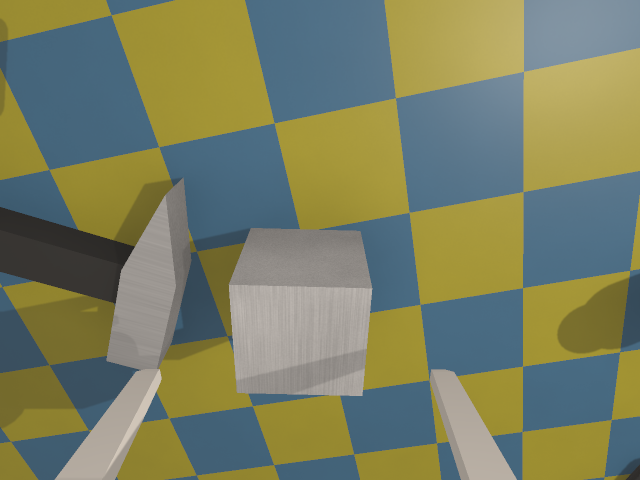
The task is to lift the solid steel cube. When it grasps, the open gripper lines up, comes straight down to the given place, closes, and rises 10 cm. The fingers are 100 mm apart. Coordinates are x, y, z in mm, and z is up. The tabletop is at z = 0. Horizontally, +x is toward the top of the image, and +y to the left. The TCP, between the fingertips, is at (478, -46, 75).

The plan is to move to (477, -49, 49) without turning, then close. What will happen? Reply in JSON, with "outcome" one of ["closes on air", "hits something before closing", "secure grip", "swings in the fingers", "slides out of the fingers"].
{"outcome": "secure grip"}
